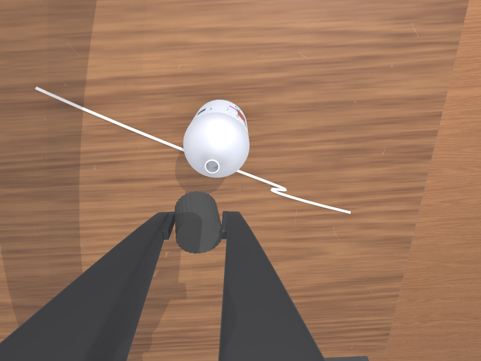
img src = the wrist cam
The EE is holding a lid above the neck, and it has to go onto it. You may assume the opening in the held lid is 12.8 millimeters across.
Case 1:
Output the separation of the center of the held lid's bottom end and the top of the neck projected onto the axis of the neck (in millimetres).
84.4 mm

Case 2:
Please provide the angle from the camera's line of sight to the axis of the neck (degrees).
22°

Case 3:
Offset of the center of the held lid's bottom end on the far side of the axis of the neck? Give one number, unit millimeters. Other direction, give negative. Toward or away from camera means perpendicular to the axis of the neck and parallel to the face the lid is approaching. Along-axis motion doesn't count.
-13.0

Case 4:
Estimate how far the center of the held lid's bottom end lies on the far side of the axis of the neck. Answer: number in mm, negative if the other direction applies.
-13.0

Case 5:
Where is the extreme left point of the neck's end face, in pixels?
(204, 164)

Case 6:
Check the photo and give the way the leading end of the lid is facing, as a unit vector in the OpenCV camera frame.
[-0.21, -0.52, 0.83]

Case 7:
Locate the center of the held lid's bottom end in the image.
(195, 208)

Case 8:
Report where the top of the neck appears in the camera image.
(212, 166)

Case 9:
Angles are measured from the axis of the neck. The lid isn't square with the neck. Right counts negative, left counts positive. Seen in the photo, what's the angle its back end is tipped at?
-13°

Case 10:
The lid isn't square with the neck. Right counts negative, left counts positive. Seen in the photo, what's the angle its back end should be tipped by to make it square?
13°

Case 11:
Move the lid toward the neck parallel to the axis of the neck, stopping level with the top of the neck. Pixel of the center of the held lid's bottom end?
(211, 149)

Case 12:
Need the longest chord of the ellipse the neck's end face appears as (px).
15 px

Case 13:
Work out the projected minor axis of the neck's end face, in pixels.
14 px

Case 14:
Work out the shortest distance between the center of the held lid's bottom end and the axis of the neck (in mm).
13.5 mm
